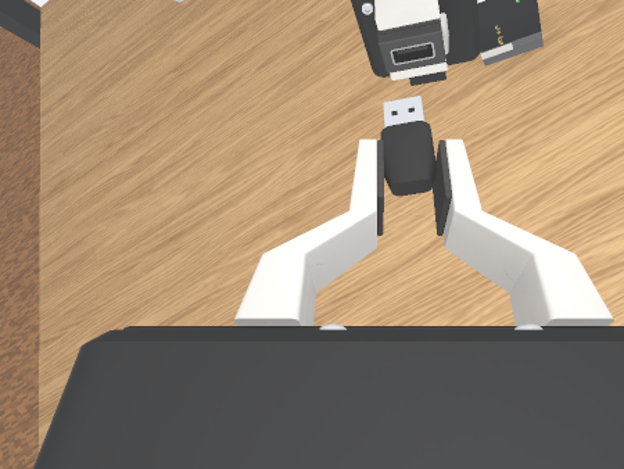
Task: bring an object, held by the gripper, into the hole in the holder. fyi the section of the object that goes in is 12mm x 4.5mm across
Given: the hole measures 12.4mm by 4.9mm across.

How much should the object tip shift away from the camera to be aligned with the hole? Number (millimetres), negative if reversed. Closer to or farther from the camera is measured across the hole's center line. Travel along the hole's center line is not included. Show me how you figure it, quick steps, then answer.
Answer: Tip at (402, 103), hole at (412, 53)
Gap along the axis ≈ 10.9 mm
Pushed straight in, it lands at (401, 80)
Its miss has a component of 25.8 px away from the camera
Scale that way ≈ 2.49 px/mm
Offset = 25.8 / 2.49 = 10.4 mm
Answer: -10.4
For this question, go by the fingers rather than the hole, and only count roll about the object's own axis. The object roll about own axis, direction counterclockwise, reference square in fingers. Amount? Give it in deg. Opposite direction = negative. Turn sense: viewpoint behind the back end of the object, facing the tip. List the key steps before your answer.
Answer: Across its tip, its midline runs from (384, 107) to (421, 100)
Square in the fingers, that would run from (384, 104) to (421, 103)
So it's rolled about 13° counterclockwise
Answer: 13
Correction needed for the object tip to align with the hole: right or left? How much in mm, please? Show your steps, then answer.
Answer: Tip at (402, 103), hole at (412, 53)
Gap along the axis ≈ 10.9 mm
Pushed straight in, it lands at (401, 80)
Its miss has a component of 13.0 px left
Scale that way ≈ 3.12 px/mm
Offset = 13.0 / 3.12 = 4.2 mm
Answer: Right, 4.2 mm
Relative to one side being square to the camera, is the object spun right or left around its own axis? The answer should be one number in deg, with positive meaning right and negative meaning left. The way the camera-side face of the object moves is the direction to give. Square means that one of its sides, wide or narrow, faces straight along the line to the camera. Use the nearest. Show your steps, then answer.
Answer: Across its tip, its midline runs from (384, 107) to (421, 100)
Square to the camera, that would run from (384, 105) to (421, 101)
So it's rolled about 6° left
Answer: -6
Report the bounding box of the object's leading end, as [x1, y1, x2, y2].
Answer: [382, 94, 422, 111]
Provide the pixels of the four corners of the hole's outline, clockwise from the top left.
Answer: (391, 51), (431, 43), (433, 56), (395, 63)
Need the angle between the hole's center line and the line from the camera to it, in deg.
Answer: 37°
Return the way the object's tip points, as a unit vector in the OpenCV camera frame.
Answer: [-0.04, -0.80, 0.59]
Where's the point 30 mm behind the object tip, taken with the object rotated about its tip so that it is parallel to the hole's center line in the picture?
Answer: (407, 178)
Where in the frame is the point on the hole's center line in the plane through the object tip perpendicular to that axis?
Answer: (414, 76)
